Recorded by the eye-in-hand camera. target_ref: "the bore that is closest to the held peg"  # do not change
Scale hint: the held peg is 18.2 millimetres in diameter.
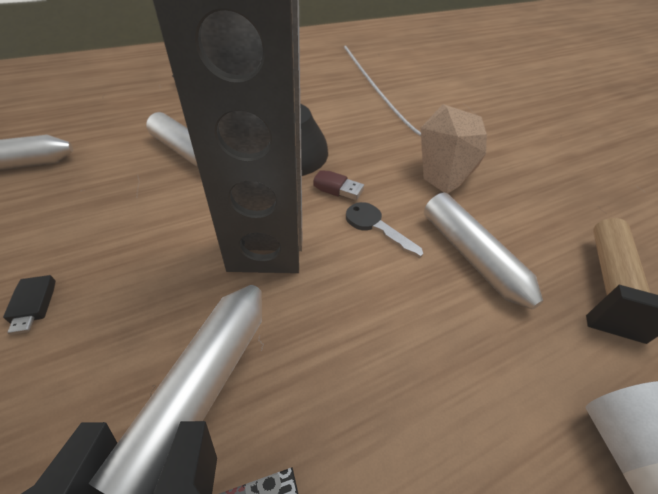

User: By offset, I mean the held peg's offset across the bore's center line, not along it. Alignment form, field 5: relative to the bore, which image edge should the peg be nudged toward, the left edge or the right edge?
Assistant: Left edge
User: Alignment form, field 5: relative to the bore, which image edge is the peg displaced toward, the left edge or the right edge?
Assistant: Right edge
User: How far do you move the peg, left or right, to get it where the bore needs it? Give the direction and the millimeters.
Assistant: 0.9 mm left
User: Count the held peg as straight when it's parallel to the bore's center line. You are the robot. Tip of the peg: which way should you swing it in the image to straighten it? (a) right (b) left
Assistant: b
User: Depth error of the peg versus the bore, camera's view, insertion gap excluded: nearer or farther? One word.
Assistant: nearer
